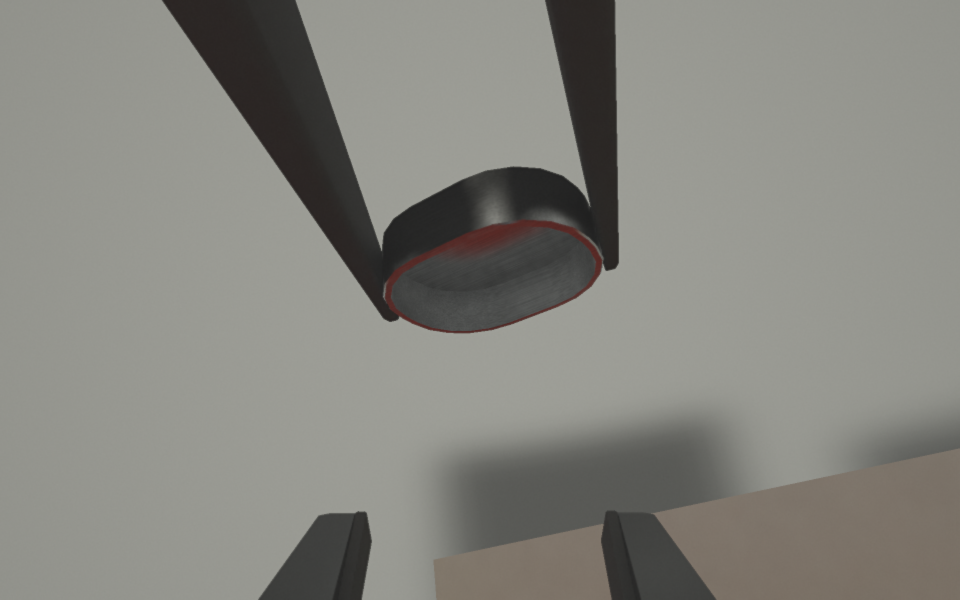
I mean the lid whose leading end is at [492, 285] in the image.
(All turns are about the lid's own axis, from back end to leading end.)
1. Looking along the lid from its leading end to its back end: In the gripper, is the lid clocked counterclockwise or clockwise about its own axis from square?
counterclockwise
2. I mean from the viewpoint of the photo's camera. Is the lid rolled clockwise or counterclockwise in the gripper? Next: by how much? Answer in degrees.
counterclockwise, 18°
